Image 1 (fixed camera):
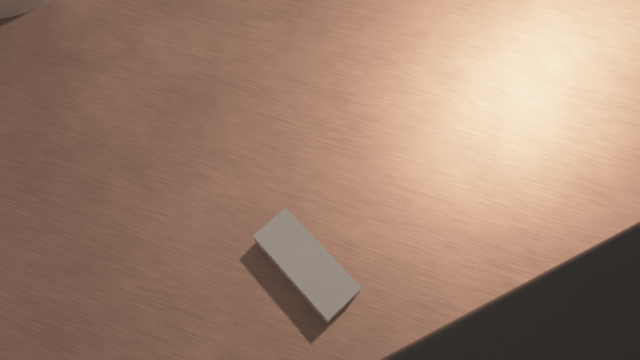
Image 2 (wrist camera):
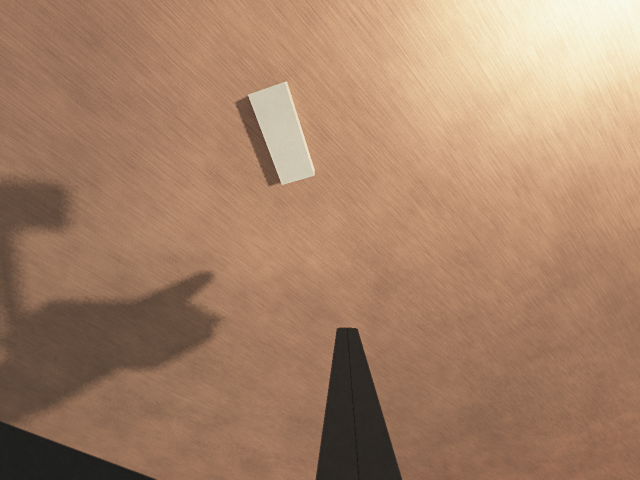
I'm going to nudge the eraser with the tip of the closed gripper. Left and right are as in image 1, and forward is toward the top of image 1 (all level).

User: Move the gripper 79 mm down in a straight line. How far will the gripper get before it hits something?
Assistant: All the way
